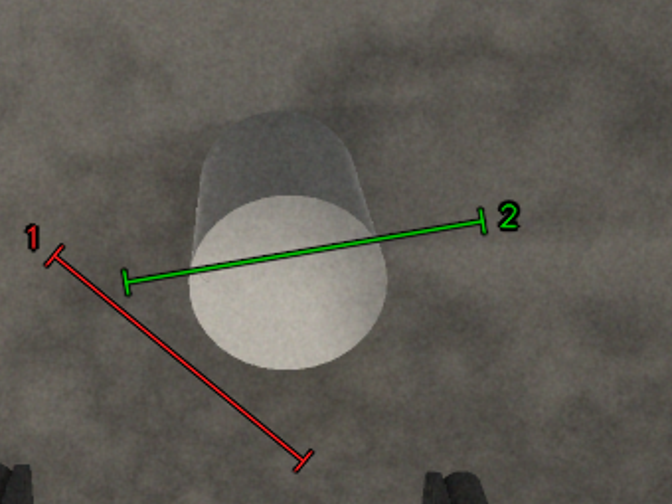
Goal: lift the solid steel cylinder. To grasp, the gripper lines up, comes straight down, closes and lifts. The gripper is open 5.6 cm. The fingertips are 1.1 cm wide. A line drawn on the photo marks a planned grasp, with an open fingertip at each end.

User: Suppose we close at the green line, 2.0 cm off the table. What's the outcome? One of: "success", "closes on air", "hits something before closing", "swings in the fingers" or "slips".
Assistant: success
